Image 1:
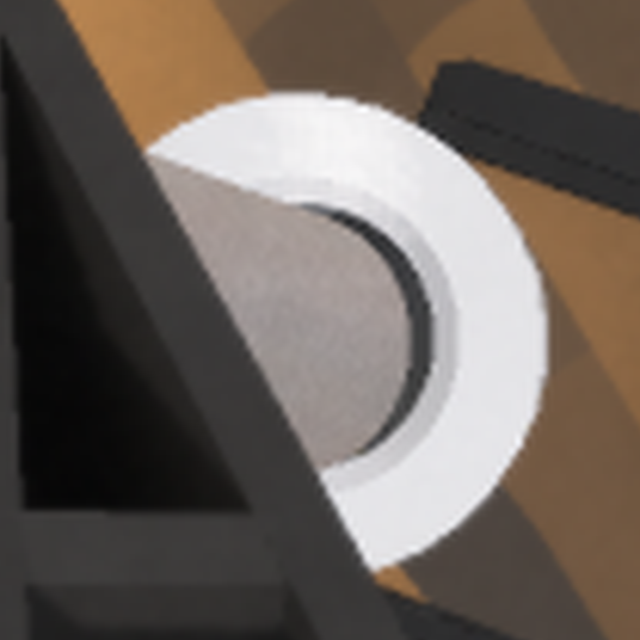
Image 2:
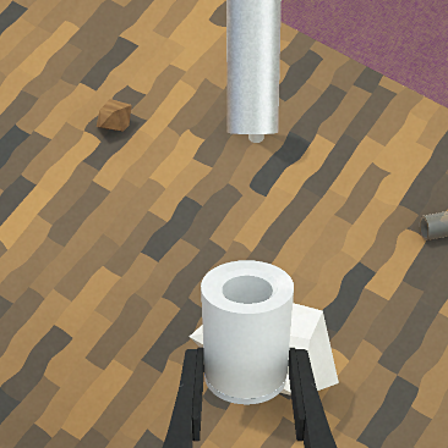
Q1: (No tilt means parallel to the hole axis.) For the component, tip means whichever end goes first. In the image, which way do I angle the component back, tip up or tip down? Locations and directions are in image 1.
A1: Tip up
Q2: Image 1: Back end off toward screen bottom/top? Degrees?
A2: Toward screen top, 6.0°
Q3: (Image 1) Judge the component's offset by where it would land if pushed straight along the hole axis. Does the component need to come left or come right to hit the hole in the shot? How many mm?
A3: Left, 1.7 mm
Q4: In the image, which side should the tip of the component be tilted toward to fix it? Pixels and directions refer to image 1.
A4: Left
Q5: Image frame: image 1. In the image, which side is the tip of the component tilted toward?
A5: Right
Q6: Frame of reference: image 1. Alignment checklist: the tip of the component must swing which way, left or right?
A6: left
